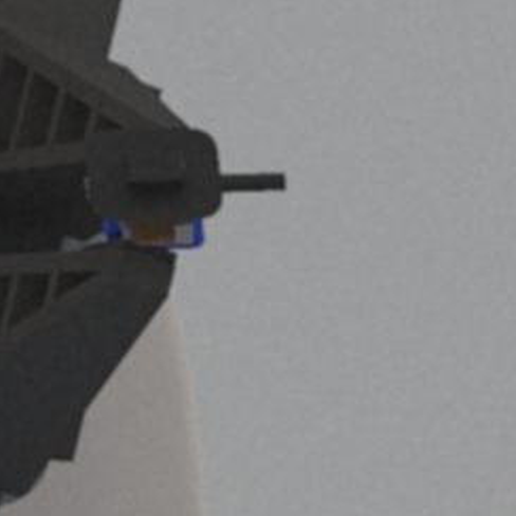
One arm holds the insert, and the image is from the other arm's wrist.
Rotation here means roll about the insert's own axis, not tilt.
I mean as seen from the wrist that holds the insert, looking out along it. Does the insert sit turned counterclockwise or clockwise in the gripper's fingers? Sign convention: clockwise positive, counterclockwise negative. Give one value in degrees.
+18
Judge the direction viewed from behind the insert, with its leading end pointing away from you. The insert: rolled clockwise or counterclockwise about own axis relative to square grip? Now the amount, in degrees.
Clockwise, 18°
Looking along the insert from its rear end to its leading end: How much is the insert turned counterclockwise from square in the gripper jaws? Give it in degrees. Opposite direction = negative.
-18
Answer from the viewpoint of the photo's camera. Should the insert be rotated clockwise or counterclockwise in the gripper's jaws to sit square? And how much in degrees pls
Clockwise, 18°
